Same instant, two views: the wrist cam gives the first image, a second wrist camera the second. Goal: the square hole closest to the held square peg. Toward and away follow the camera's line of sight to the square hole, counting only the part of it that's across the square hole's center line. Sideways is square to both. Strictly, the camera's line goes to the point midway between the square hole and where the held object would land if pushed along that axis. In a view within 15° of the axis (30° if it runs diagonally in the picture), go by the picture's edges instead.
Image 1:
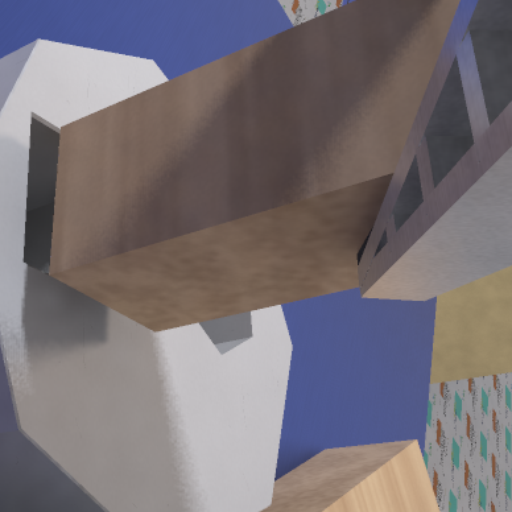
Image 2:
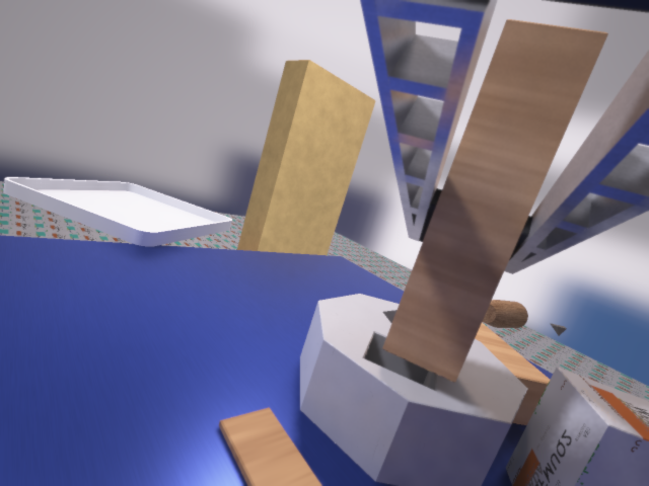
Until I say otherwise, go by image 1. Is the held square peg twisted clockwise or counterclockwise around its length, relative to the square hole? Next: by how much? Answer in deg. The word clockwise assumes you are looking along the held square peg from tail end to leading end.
clockwise, 3.1 deg
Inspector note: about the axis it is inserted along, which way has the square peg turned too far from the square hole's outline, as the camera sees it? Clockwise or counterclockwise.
clockwise
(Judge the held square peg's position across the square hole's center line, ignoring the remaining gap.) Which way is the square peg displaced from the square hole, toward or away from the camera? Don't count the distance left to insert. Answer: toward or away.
toward
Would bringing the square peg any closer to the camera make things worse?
Yes
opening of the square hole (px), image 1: [82, 213]
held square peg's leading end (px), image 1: [105, 231]
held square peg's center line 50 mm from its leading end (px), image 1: [365, 147]
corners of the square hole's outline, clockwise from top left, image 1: [33, 115], [130, 174], [131, 310], [25, 261]
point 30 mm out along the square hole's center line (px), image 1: [215, 168]
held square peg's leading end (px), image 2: [420, 351]
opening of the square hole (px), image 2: [401, 357]
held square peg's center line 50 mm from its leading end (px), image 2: [463, 245]
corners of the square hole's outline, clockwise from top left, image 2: [375, 331], [434, 356], [435, 390], [363, 357]
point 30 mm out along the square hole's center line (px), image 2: [425, 297]
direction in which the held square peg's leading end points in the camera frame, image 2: [-0.29, 0.93, 0.20]
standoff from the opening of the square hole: 7 mm
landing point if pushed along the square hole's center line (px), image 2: [414, 364]
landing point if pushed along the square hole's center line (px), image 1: [77, 240]
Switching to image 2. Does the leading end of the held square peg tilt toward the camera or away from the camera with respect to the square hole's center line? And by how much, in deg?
0.0 deg
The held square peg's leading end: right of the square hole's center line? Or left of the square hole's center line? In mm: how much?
right, 6 mm
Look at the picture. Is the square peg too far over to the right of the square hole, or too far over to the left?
right
